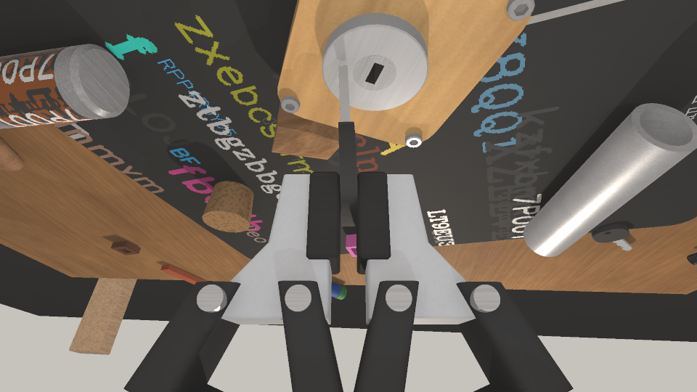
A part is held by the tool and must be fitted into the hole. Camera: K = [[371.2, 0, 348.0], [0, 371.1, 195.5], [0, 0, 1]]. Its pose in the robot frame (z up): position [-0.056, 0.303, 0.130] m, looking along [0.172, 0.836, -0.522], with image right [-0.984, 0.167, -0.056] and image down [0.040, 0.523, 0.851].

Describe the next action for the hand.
Swing the part's rear end 5.2° left, pivoting on its tip. Twist it 19.7° clockwise, as seen from its rear end. Shift the part 9.1 mm right and 2.2 mm away from the camera. Then guide it straight in.
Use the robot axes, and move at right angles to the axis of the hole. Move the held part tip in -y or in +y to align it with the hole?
+y
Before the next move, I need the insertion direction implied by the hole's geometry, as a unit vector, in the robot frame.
[0.00, 0.00, -1.00]
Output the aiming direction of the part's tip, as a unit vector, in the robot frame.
[0.09, 0.01, -1.00]
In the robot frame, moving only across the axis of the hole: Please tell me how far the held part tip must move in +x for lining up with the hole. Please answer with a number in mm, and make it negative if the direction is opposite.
-8.5
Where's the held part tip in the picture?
(342, 68)
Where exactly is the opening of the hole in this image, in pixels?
(374, 73)
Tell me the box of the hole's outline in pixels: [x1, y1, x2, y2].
[364, 62, 384, 84]
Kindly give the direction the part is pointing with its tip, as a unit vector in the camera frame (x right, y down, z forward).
[-0.04, -0.84, 0.54]
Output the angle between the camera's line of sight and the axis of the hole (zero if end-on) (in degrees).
40.2°
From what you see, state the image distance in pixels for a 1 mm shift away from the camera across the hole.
2.8
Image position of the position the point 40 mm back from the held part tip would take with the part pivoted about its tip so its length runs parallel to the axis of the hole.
(331, 188)
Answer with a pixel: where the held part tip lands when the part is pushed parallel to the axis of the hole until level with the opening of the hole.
(343, 65)
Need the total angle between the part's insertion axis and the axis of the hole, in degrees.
5.4°
